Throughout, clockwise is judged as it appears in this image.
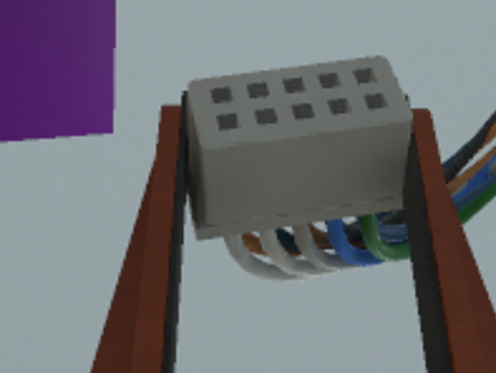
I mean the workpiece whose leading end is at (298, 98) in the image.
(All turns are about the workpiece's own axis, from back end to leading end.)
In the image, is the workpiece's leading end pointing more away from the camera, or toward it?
Toward

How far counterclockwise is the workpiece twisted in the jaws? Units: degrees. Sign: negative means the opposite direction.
12

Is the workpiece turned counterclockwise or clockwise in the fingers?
Counterclockwise
